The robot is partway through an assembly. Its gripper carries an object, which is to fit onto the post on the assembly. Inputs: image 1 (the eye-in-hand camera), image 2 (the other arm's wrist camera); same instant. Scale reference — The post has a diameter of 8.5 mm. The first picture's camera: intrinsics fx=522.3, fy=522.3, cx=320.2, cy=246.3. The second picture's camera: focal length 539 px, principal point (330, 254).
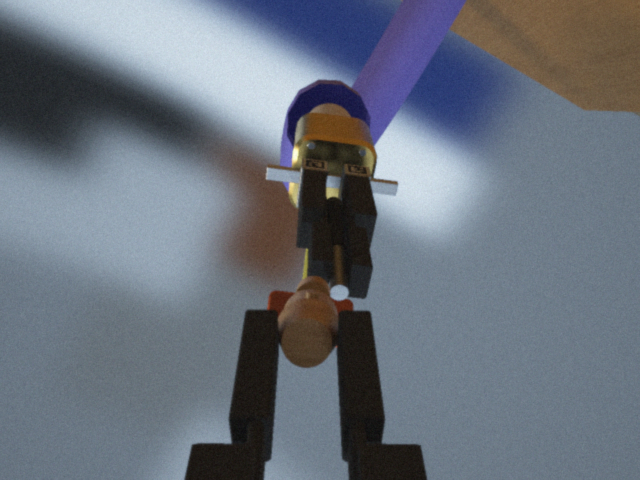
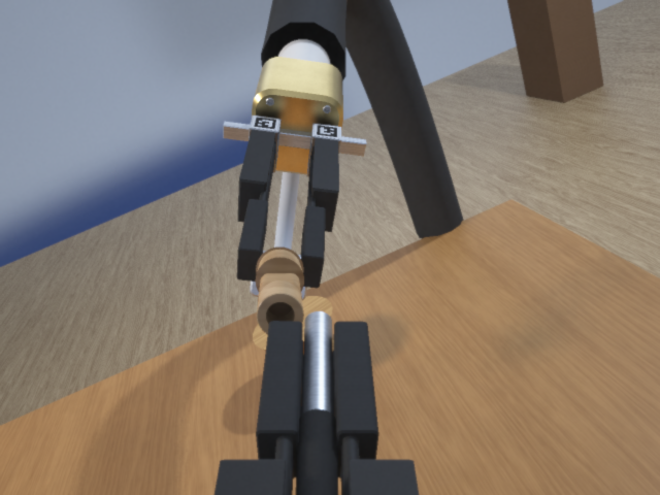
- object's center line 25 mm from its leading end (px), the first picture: (311, 304)
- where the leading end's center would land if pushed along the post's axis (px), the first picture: (313, 286)
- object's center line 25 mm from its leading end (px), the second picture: (280, 294)
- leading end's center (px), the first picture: (313, 292)
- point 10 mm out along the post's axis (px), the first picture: (340, 305)
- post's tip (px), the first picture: (339, 292)
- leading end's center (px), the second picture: (280, 315)

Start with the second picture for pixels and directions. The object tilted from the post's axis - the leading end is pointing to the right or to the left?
right
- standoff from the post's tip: 4.9 mm
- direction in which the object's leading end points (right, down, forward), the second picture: [0.09, 0.19, -0.98]

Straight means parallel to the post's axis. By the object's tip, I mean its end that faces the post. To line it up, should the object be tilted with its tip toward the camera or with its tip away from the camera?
Tilt it 23.9° with its tip away from the camera.

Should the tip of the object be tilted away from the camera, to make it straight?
Yes
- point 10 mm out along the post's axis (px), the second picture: (318, 301)

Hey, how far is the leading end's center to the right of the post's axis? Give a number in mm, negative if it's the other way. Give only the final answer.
-12.1

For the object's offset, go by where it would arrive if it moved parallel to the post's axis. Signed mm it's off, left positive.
12.1 mm
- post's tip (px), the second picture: (318, 321)
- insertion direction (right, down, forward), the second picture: [0.01, 0.57, -0.82]

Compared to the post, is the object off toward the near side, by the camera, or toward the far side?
Toward the far side, 2.6 mm.
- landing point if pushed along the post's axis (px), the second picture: (279, 326)

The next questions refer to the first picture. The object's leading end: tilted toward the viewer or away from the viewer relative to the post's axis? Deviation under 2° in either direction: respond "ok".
away

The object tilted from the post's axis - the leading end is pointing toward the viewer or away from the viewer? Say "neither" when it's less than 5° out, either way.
away
